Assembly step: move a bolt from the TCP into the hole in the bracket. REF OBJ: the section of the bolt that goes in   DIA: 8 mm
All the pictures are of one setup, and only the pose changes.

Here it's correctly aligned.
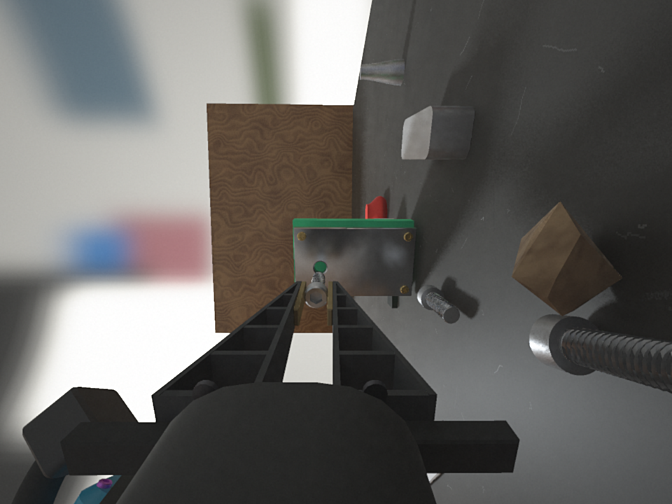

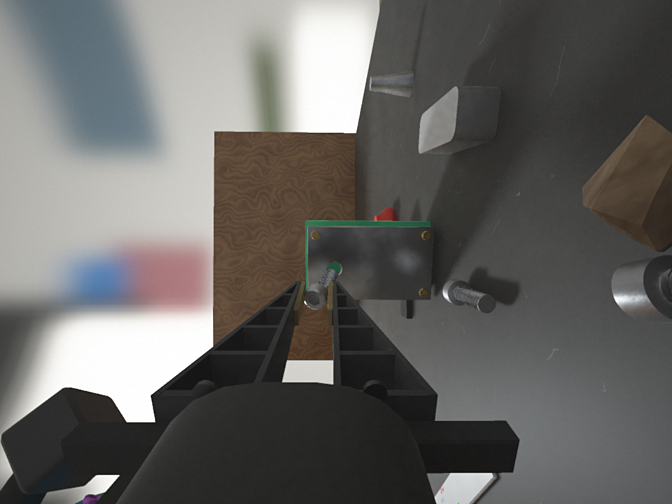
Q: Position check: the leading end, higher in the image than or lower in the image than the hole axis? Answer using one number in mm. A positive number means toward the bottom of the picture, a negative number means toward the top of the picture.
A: +1.2
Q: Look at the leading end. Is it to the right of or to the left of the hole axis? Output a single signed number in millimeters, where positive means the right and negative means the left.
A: -1.3
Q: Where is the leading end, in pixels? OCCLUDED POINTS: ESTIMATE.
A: [332, 274]
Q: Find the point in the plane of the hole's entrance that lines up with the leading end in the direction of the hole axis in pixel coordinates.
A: [332, 270]
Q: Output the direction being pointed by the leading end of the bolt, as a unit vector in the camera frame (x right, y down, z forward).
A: [0.30, -0.35, 0.89]

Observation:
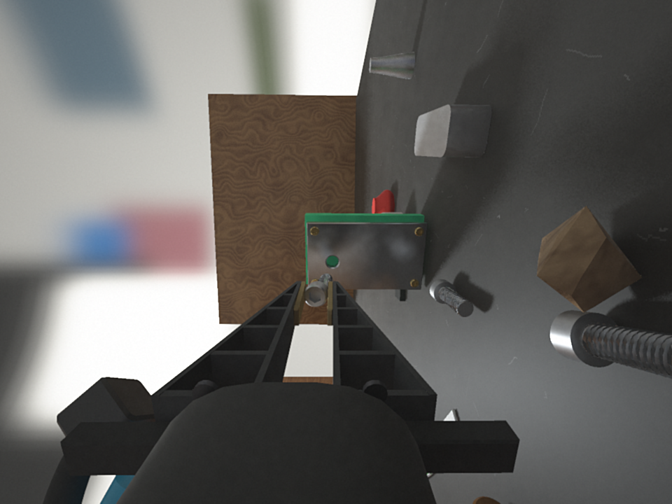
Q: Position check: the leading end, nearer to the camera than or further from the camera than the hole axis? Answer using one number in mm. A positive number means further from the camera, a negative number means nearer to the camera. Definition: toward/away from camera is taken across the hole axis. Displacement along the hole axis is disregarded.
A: +3.0
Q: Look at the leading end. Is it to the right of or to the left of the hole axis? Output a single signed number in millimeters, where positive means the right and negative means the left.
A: -3.4
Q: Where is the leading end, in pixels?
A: [326, 279]
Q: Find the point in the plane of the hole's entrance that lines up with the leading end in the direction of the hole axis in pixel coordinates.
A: [327, 265]
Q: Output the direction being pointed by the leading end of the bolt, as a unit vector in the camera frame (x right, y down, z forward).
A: [0.17, -0.19, 0.97]

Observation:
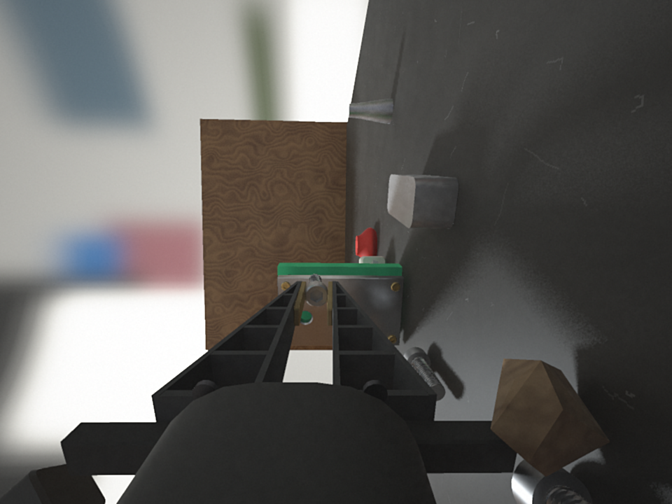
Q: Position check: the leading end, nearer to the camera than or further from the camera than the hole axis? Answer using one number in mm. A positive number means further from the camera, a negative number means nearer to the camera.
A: -29.6
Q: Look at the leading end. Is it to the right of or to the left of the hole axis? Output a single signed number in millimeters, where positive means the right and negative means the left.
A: +2.3
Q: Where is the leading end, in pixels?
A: [315, 279]
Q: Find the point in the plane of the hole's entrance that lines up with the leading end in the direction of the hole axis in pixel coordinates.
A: [315, 276]
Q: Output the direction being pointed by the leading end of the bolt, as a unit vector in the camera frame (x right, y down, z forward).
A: [-0.10, -0.17, 0.98]

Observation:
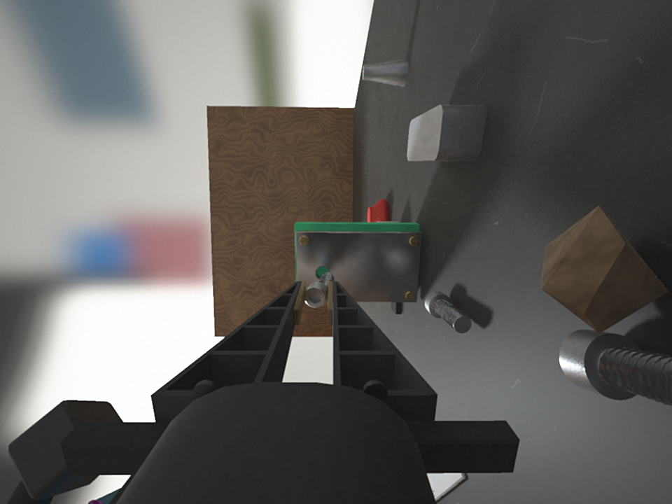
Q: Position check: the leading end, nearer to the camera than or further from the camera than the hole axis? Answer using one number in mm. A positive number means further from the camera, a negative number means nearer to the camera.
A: -1.6
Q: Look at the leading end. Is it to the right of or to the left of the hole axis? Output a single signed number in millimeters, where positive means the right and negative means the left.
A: +3.7
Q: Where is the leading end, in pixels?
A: [328, 278]
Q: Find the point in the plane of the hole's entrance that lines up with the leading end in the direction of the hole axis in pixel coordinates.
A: [328, 271]
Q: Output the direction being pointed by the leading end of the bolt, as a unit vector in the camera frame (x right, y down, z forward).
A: [0.20, -0.24, 0.95]
